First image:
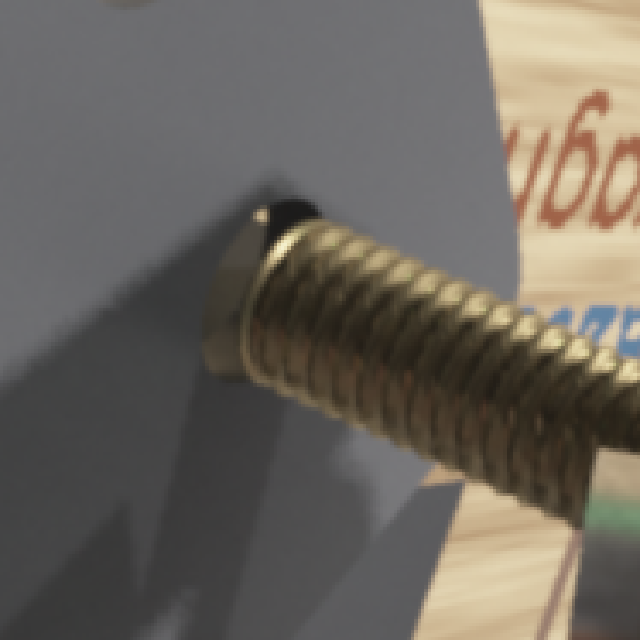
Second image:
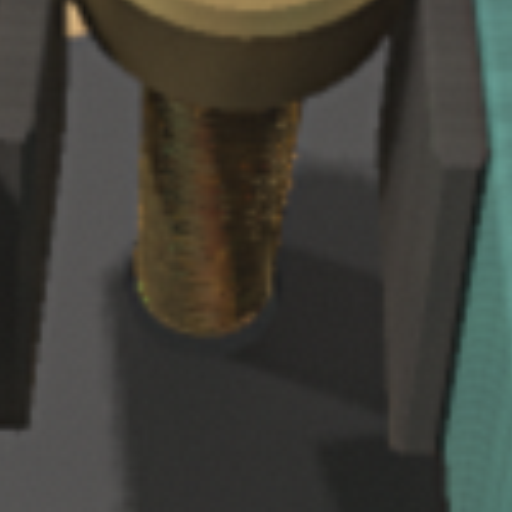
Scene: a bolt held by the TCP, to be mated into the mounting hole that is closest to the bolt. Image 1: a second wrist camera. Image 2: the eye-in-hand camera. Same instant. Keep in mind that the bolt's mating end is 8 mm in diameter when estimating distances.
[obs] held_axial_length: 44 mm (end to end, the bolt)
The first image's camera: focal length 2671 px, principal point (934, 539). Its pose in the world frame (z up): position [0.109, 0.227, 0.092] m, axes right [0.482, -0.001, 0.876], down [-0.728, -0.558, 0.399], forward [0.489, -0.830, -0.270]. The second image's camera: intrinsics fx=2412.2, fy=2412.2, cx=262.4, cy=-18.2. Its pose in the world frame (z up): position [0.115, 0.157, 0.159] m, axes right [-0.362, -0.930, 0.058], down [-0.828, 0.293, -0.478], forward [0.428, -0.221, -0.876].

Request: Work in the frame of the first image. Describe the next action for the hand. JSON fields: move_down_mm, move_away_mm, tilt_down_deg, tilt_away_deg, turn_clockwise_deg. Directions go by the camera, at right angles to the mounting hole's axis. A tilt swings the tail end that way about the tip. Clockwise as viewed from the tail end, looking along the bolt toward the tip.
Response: {"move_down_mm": 0.1, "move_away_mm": -0.1, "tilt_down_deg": 0, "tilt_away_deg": 0, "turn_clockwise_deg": 0}
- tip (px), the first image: (288, 298)
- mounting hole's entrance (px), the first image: (266, 291)
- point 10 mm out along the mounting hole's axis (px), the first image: (453, 377)
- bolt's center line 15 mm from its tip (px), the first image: (574, 429)
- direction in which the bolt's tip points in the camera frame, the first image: [-0.88, -0.40, 0.26]
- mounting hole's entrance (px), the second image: (203, 283)
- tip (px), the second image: (204, 274)
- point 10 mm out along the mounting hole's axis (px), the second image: (210, 215)
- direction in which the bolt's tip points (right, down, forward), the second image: [-0.06, 0.49, 0.87]
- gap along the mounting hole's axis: 0.0010 m
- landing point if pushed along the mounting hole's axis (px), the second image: (203, 281)
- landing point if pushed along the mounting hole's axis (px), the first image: (269, 289)
